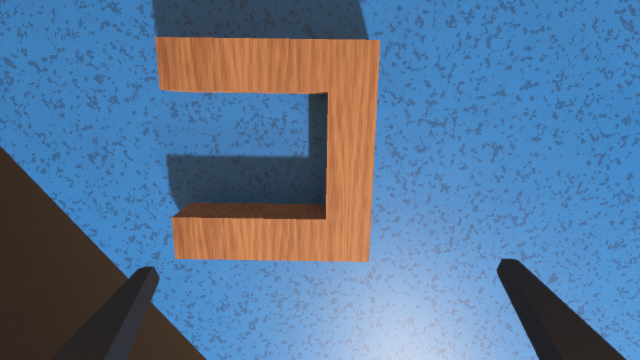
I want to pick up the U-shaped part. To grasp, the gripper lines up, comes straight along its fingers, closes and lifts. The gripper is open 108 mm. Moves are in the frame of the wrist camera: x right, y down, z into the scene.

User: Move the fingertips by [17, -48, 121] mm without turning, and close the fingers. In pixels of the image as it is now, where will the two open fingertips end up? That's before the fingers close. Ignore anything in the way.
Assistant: [269, 152] and [426, 147]

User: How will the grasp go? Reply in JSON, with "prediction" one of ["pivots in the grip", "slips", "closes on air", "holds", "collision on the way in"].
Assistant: {"prediction": "holds"}

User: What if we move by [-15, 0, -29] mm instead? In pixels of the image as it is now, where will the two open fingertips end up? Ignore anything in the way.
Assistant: [27, 307] and [501, 297]

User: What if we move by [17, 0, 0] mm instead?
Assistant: [209, 271] and [552, 264]

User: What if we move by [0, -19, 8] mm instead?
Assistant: [168, 209] and [486, 201]

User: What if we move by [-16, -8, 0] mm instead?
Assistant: [106, 247] and [448, 239]
